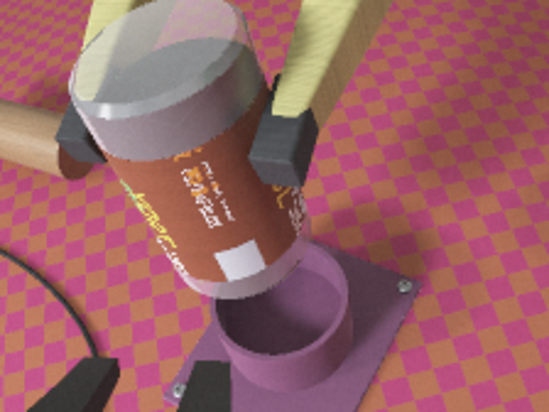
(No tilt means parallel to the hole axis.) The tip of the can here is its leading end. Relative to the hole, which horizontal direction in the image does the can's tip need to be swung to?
Left

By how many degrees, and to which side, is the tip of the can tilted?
4° to the right

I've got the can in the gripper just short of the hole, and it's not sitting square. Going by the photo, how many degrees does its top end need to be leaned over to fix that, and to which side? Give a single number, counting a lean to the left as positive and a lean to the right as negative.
-4°

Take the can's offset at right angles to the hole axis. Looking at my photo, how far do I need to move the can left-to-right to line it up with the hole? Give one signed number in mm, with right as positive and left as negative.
+5 mm

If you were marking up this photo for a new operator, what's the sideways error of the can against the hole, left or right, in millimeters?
Left, 5 mm

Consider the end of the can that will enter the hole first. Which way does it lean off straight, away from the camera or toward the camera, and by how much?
Toward the camera, 3°

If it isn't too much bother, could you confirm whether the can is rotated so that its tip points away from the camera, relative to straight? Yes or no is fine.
No

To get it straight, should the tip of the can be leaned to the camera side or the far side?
Lean it 3° to the far side.
